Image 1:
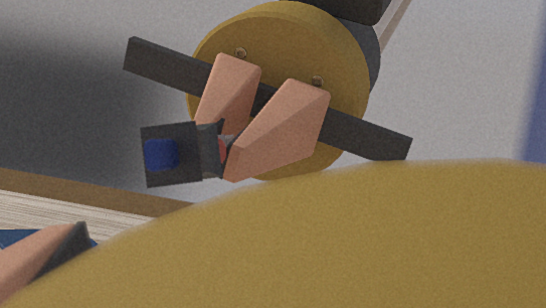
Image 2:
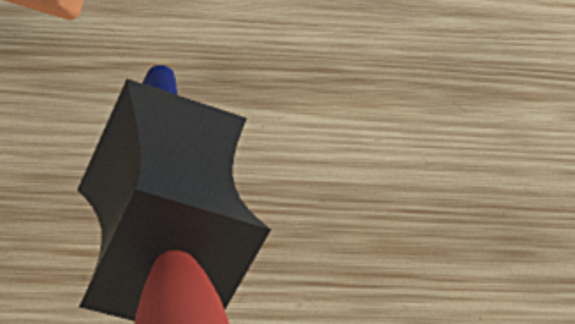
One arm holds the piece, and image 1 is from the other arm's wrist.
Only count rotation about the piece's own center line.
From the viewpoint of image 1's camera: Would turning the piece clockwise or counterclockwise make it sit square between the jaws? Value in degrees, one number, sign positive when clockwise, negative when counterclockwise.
27
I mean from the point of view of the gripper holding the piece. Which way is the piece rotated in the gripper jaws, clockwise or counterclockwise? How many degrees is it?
27° clockwise
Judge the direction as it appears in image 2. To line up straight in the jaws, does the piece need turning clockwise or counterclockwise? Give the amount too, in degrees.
27° counterclockwise
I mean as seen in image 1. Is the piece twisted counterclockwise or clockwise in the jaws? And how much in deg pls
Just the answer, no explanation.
27° counterclockwise
